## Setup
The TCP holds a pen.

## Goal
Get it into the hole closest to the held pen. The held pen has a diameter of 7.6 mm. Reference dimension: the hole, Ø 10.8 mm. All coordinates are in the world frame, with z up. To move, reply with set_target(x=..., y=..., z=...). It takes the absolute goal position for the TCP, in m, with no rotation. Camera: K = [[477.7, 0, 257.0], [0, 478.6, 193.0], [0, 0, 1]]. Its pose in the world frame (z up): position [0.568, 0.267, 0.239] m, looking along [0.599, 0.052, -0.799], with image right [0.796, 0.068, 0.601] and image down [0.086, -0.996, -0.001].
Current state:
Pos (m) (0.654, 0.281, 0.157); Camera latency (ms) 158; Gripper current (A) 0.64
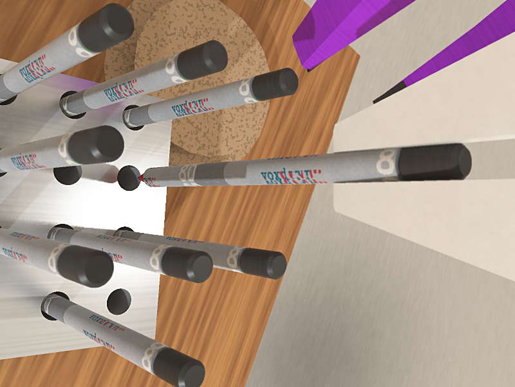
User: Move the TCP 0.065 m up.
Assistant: set_target(x=0.654, y=0.281, z=0.222)
